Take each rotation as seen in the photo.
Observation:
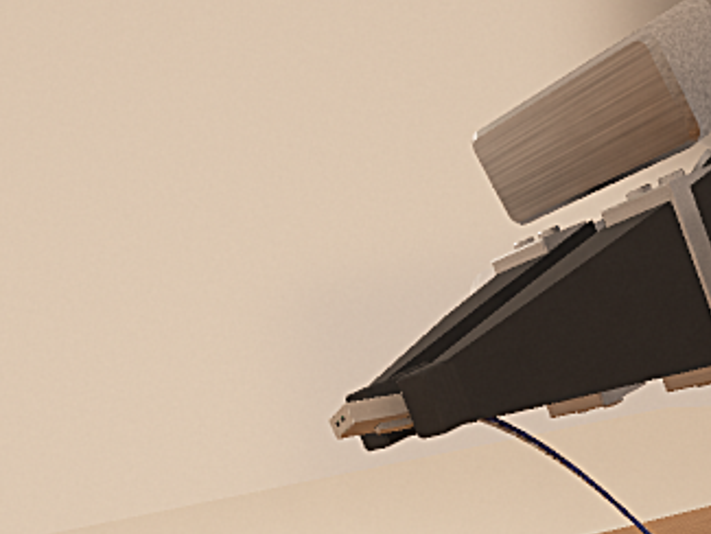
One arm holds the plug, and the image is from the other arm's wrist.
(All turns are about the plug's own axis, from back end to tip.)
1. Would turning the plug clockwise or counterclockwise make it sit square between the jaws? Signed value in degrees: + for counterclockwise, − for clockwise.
-19
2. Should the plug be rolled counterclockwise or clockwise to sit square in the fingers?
Clockwise
